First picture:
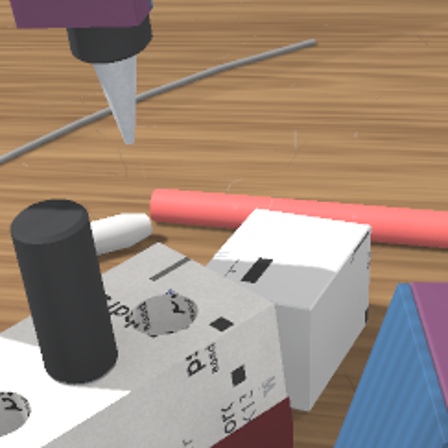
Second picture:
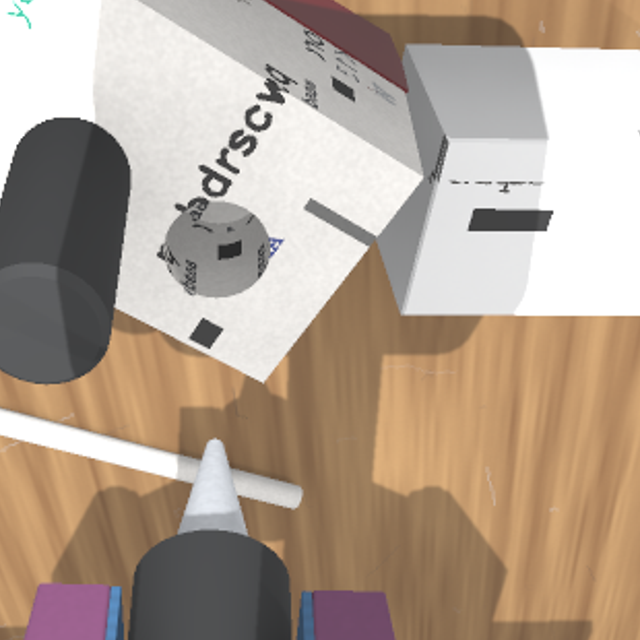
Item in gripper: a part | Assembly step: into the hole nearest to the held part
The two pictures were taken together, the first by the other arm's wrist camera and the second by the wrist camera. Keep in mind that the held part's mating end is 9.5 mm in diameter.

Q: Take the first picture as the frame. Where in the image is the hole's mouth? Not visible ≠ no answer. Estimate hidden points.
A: (163, 314)
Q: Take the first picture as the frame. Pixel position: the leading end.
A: (129, 142)
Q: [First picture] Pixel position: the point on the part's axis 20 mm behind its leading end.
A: (112, 50)
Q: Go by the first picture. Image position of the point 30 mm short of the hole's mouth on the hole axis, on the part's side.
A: (141, 195)
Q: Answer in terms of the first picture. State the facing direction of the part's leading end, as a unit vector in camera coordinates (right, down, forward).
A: [0.25, 0.81, 0.53]
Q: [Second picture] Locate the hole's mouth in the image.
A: (216, 251)
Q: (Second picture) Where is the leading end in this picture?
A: (214, 445)
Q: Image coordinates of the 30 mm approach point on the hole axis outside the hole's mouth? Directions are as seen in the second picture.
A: (213, 383)
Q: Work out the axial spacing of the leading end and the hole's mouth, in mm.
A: 42.1 mm
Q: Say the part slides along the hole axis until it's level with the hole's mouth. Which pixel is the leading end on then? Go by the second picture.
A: (219, 247)
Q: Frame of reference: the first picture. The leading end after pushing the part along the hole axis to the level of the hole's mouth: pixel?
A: (162, 313)
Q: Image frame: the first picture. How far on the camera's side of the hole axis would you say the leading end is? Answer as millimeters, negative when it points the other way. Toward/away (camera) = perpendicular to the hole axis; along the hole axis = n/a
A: -0.6
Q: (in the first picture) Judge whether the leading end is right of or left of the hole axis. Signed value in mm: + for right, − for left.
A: -0.3
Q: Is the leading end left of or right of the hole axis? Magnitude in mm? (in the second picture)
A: right, 0.4 mm
